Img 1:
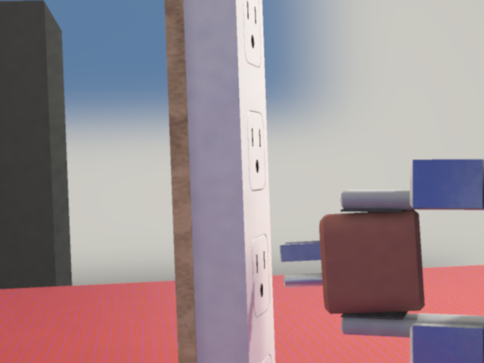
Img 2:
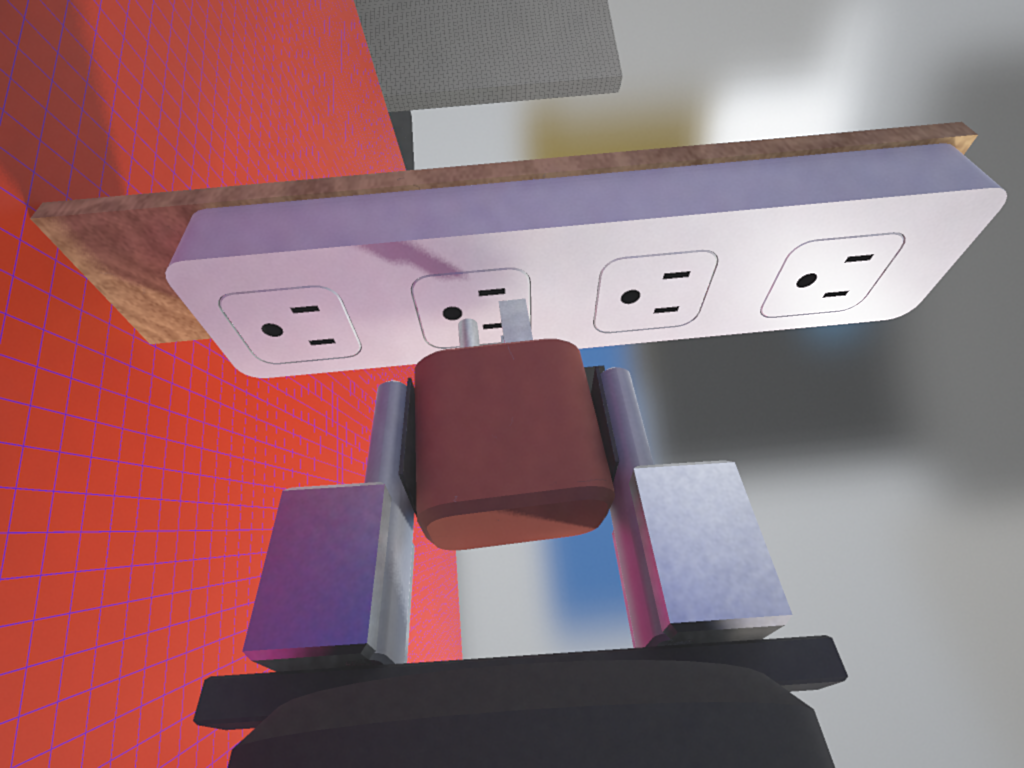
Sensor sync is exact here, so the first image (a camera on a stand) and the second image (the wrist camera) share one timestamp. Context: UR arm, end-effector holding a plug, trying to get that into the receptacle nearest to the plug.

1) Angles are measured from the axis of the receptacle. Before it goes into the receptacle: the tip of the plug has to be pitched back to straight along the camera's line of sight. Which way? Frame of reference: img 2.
Away from the lens
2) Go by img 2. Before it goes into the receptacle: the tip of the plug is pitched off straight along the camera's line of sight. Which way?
Toward the lens
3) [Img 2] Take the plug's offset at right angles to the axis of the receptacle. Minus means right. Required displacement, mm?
4.2 mm
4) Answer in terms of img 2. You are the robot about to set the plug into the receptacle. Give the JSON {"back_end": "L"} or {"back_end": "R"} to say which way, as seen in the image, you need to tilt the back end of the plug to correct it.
{"back_end": "L"}
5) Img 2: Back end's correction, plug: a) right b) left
b
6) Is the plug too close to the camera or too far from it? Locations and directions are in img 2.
Too close
